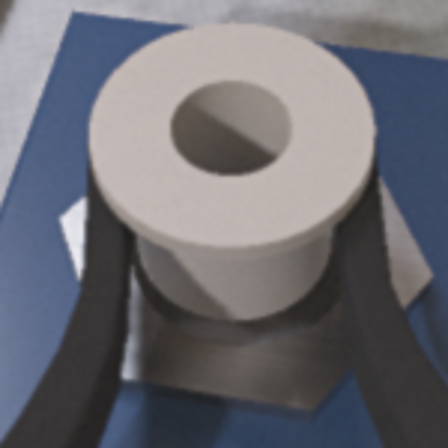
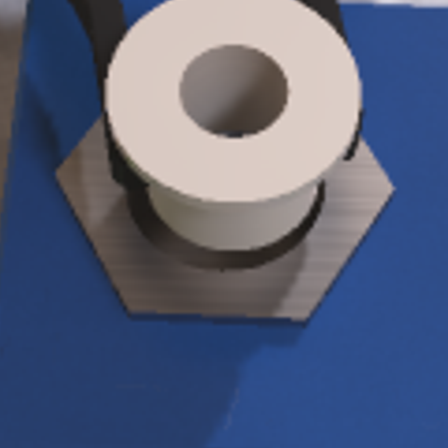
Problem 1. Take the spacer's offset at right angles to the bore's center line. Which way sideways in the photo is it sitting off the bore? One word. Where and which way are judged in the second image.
right
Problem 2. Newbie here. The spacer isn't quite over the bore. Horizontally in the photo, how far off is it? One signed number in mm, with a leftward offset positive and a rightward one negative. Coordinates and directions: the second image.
-0.8 mm
